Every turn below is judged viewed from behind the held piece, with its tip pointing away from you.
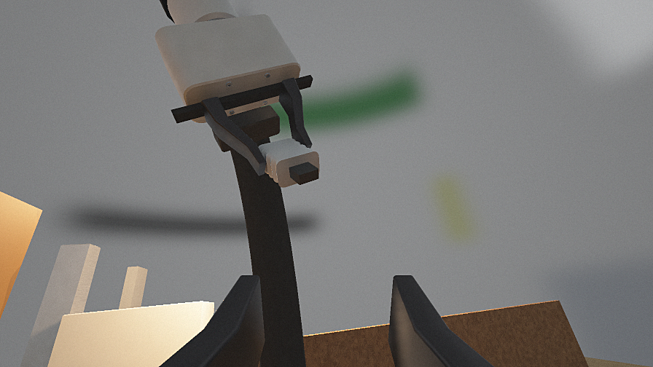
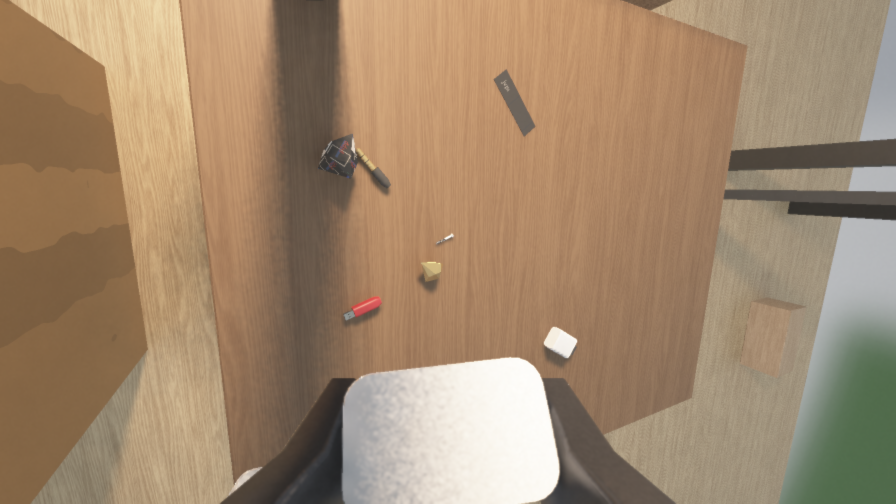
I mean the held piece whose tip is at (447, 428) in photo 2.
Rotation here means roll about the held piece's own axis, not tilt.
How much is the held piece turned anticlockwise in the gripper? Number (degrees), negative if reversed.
6.2
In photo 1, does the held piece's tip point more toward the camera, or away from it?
Toward
